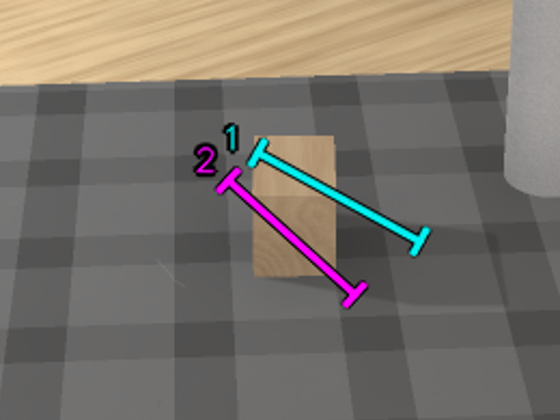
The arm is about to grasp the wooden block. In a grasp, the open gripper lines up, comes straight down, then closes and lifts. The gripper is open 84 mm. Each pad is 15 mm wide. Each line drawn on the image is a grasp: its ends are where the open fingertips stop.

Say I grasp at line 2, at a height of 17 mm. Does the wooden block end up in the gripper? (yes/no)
no
